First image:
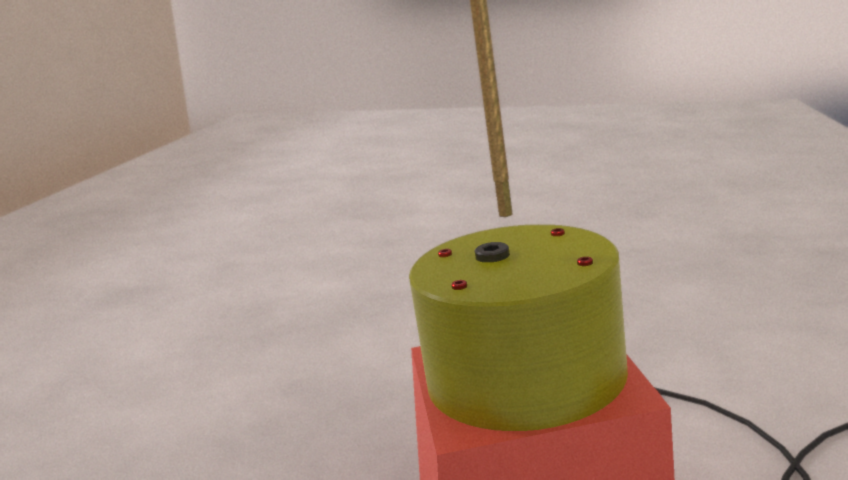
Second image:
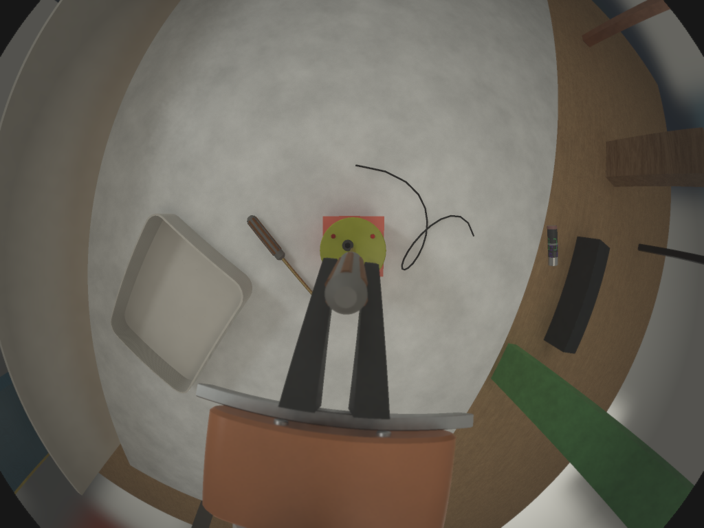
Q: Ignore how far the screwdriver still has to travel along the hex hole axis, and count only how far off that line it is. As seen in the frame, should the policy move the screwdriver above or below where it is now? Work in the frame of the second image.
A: Above
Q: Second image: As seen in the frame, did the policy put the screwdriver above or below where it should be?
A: Below
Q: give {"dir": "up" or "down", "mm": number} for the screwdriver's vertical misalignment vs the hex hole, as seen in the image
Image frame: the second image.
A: {"dir": "down", "mm": 3}
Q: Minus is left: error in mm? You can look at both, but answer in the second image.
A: 5 mm
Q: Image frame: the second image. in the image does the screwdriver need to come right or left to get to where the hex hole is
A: left
